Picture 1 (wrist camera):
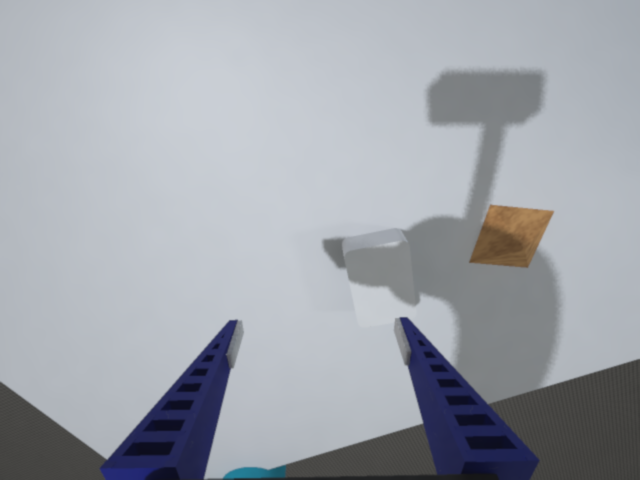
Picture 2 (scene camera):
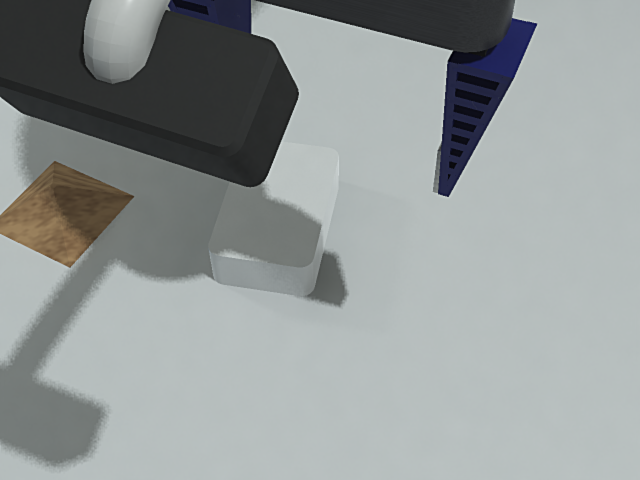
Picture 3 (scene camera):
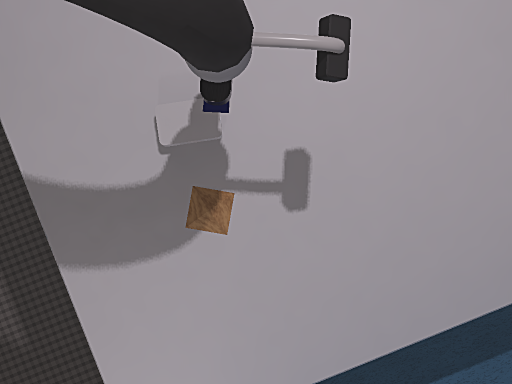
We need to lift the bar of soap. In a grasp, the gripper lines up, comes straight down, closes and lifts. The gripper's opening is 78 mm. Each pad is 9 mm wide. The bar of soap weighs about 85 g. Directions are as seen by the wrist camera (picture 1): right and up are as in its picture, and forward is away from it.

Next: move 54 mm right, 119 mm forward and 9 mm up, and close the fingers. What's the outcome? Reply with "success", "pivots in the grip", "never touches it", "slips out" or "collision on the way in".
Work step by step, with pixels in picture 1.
Open fingertips: (336, 279) and (423, 277)
Their height above the table: 11 mm
Way in: clear.
The fingers overlap it by 13 mm from their tips.
Width at the pads: 55 mm
Once gripped, the pads press on it about 10° from head-on.
Weight: about 85 g
Center of mass: (379, 279), 1 mm horizontally from the middle of where it's gripped
The pads can hold that.
Answer: success

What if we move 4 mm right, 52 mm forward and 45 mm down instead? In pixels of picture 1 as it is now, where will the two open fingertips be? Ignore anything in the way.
(267, 371) and (382, 370)

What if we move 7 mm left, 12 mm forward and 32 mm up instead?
(236, 262) and (377, 260)

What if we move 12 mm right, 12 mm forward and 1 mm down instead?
(270, 321) and (411, 319)

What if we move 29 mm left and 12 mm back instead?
(176, 332) and (339, 330)

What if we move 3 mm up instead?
(243, 319) and (394, 317)

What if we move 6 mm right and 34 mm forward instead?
(265, 311) and (390, 309)

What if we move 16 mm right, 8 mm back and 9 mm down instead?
(272, 349) and (431, 346)

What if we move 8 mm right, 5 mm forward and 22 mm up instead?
(260, 282) and (407, 280)
